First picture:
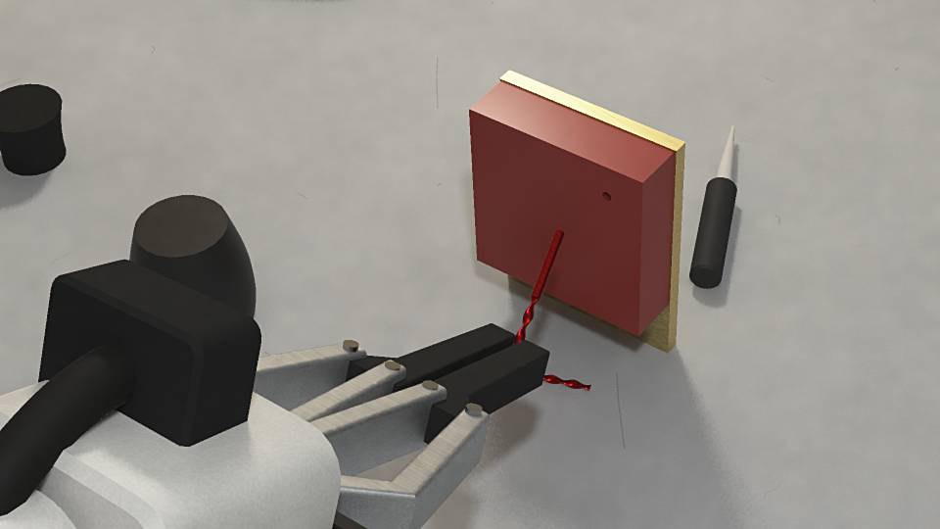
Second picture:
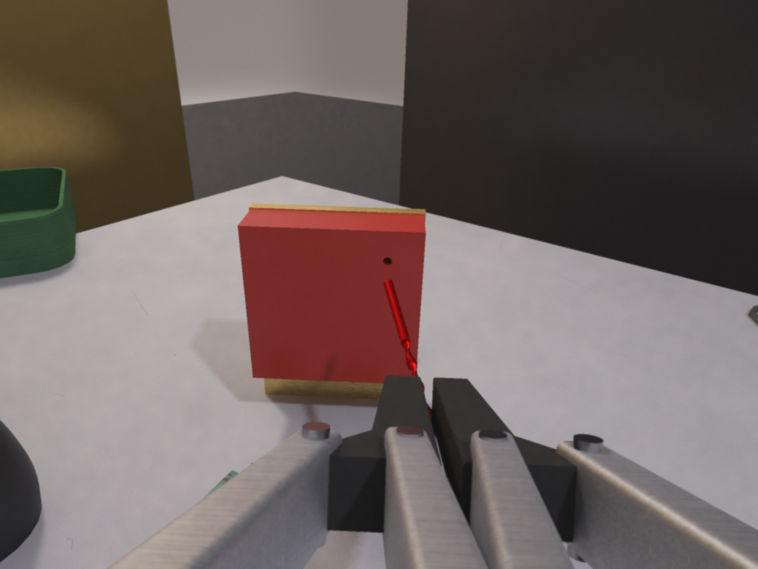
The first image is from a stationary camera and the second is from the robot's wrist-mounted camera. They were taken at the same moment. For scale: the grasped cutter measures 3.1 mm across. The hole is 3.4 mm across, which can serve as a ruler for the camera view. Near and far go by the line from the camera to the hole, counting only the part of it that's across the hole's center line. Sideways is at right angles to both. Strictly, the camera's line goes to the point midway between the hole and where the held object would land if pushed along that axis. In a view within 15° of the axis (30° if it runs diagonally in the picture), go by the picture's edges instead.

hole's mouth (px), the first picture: (606, 196)
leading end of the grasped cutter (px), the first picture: (560, 232)
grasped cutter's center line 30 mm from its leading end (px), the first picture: (529, 314)
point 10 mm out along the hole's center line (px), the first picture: (589, 213)
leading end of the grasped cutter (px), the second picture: (388, 282)
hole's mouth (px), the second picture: (387, 261)
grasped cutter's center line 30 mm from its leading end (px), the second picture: (410, 357)
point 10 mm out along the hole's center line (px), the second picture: (386, 273)
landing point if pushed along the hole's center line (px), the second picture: (389, 249)
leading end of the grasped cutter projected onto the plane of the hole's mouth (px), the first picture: (608, 185)
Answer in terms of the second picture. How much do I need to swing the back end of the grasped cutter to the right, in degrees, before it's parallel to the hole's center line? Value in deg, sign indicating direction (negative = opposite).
-14
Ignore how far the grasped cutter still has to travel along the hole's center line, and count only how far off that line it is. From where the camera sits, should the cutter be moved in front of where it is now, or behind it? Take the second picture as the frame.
behind
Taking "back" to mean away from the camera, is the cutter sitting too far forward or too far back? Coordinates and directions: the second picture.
too far forward
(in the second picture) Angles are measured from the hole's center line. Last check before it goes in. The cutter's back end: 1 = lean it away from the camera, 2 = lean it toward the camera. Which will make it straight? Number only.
2
